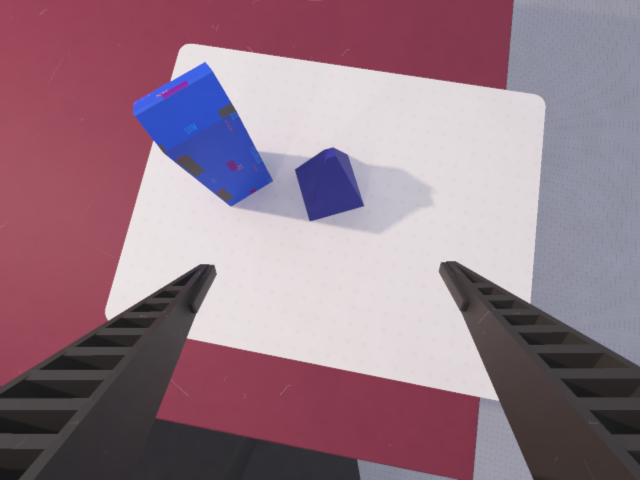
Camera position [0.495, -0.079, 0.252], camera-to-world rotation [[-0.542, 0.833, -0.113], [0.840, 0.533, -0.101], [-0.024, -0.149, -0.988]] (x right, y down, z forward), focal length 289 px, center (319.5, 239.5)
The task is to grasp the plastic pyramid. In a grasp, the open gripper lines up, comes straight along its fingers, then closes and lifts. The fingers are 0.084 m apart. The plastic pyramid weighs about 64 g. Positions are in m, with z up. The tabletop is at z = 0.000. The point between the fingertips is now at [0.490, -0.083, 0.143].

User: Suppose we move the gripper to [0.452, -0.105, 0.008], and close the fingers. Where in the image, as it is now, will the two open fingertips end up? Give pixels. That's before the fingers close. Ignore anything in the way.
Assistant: [279, 224] and [377, 223]

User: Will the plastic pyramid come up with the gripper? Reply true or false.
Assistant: false

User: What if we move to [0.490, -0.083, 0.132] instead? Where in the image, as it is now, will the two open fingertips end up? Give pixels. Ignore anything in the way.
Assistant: [226, 270] and [428, 268]

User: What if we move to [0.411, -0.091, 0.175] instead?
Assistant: [304, 31] and [583, 22]

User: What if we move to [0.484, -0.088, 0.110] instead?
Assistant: [238, 255] and [408, 253]

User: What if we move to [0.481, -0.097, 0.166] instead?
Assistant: [167, 216] and [438, 212]
